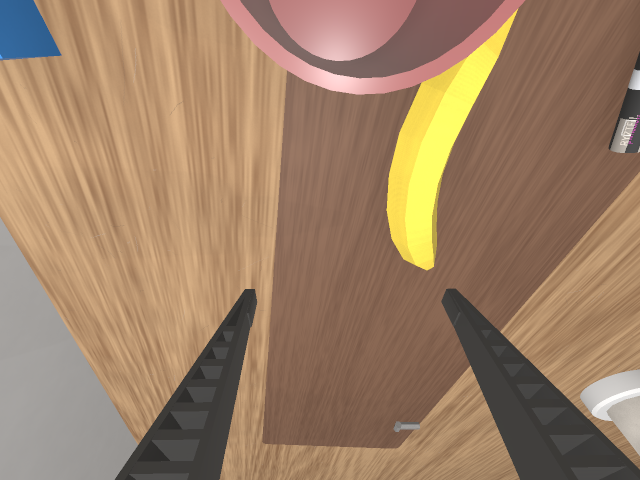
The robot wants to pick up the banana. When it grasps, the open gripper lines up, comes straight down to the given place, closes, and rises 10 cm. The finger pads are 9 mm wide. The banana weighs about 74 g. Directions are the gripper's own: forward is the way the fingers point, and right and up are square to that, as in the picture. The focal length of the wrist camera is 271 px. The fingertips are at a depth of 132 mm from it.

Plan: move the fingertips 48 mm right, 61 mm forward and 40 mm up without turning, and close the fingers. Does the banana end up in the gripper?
Yes.

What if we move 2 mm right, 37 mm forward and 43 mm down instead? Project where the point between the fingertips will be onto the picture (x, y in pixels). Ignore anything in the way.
(342, 298)

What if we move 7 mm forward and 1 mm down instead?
(349, 286)

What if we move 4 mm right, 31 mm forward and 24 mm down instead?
(348, 284)

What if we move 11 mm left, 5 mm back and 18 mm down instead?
(327, 326)

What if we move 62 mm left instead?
(222, 295)

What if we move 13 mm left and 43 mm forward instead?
(321, 242)

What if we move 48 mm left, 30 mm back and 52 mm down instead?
(253, 410)
